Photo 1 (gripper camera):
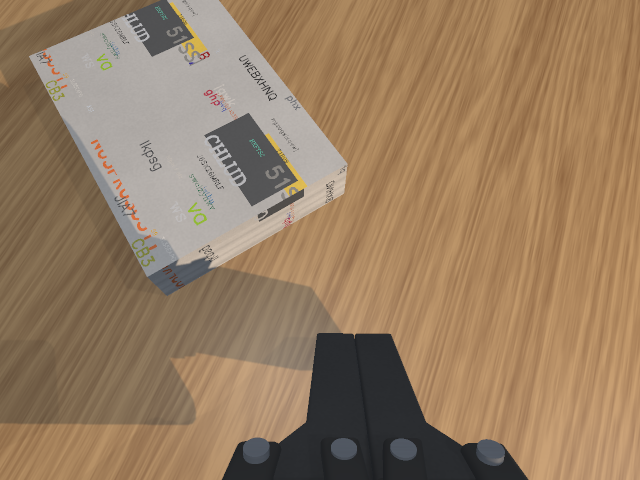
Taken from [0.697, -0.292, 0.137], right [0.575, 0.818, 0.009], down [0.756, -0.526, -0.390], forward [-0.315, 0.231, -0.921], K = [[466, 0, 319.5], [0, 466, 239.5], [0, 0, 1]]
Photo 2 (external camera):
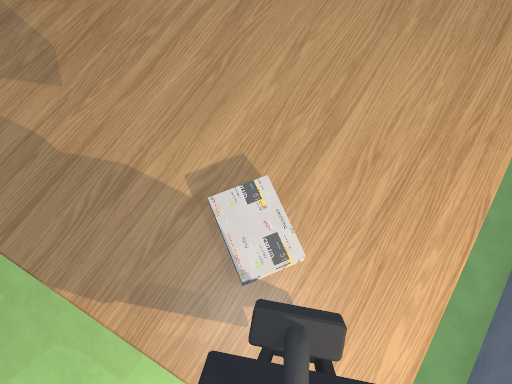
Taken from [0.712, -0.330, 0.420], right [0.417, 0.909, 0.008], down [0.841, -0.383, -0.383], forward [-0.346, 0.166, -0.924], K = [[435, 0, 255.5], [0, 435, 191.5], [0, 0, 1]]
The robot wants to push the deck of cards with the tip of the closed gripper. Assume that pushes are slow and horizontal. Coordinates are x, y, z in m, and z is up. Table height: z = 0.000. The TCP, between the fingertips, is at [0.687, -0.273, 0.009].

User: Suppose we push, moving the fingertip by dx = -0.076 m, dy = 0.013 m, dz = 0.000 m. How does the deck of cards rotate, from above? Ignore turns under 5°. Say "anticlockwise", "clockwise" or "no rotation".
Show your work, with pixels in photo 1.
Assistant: The push goes from [353, 359] to [245, 141].
In photo 1, it goes mostly up.
The center of mass is at [187, 125].
The push's line passes right of the center of mass.
Pushing up, right of the center of mass, turns it counterclockwise.
Answer: anticlockwise
